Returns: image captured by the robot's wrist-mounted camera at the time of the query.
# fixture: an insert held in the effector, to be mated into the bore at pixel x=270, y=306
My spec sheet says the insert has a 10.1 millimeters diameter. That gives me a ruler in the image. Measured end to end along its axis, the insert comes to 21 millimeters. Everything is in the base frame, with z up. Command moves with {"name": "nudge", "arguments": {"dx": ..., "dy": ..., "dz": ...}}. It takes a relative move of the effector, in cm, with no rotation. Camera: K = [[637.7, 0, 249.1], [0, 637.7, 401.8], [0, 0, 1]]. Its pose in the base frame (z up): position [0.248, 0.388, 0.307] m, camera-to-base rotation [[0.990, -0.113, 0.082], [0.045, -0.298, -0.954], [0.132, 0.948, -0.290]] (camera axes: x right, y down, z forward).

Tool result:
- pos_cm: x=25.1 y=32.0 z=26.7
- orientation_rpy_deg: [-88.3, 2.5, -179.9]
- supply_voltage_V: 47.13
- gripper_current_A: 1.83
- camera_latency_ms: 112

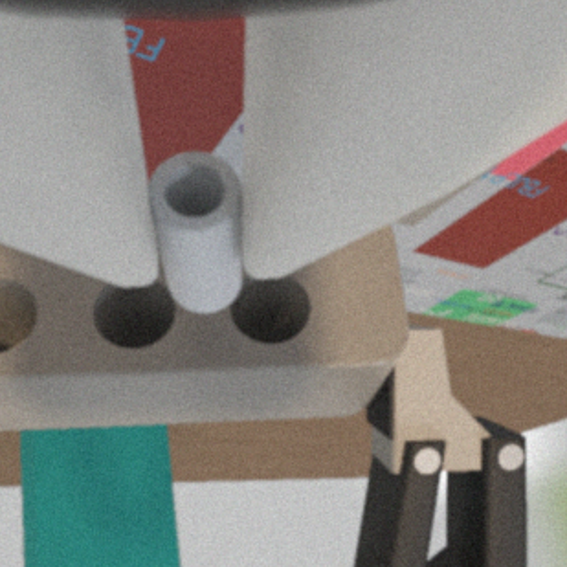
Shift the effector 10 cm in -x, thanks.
{"name": "nudge", "arguments": {"dx": -10.0, "dy": 0.0, "dz": 0.0}}
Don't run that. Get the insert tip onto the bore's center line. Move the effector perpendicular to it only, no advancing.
{"name": "nudge", "arguments": {"dx": 1.0, "dy": 0.0, "dz": -0.1}}
